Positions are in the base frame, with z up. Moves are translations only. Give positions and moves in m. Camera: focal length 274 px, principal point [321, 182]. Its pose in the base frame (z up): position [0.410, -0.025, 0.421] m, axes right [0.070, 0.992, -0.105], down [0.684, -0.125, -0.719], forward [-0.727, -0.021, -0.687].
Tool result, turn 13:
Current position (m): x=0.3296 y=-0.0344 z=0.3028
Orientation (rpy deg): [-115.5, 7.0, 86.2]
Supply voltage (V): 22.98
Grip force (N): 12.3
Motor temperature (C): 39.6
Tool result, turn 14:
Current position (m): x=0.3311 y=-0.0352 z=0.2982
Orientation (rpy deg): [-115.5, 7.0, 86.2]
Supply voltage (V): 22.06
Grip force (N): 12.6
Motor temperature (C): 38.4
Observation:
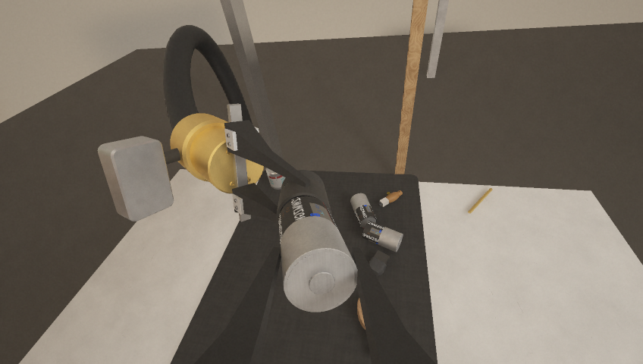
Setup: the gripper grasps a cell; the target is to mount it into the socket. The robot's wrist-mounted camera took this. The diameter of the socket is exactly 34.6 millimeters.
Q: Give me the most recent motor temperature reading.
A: 38.4 C

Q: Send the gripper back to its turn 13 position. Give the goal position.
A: x=0.3296 y=-0.0344 z=0.3028

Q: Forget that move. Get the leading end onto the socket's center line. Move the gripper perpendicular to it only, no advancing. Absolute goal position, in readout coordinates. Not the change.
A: x=0.3330 y=-0.0359 z=0.2942

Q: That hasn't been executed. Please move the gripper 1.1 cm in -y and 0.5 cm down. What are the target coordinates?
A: x=0.3311 y=-0.0462 z=0.2932
